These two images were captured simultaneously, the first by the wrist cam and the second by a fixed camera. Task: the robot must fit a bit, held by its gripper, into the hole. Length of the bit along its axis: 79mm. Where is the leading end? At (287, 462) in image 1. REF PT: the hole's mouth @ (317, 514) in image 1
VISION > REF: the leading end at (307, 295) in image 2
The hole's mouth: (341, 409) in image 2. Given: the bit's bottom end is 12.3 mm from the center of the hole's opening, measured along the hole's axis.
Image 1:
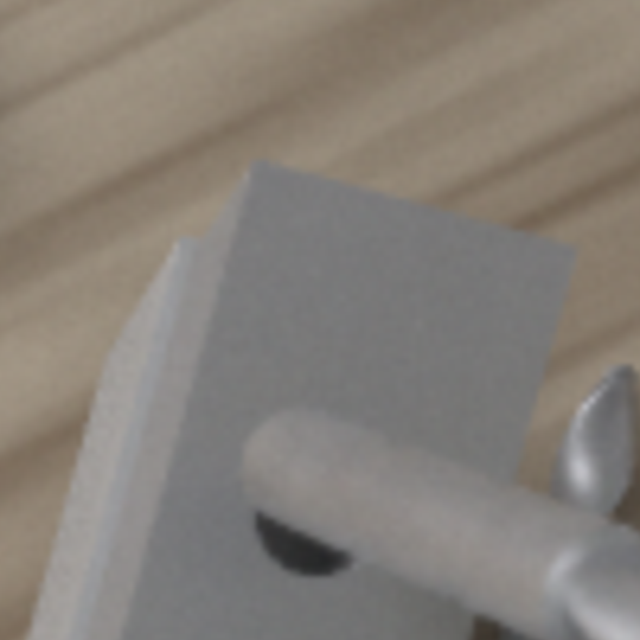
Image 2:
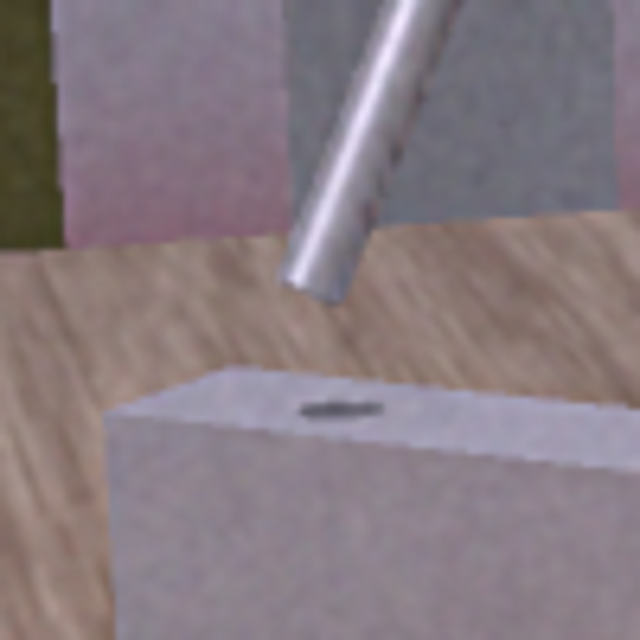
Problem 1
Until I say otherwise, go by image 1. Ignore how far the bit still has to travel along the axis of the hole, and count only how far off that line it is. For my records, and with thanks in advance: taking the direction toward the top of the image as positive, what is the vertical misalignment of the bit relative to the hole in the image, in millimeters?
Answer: +2 mm
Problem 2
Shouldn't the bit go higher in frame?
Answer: No
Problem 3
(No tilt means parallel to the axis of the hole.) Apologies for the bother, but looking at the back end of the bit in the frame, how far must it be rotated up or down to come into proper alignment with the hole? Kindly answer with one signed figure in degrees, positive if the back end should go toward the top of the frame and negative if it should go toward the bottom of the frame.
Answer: +19.7°
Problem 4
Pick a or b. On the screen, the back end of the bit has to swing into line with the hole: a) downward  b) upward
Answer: b
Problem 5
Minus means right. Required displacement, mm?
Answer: -4 mm
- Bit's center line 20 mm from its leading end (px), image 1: (452, 530)
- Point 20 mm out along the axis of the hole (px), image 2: (332, 208)
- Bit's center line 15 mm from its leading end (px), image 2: (364, 151)
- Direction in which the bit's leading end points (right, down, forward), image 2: [-0.38, 0.90, 0.23]
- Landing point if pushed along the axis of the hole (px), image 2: (312, 418)
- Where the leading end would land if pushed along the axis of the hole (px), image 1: (254, 491)
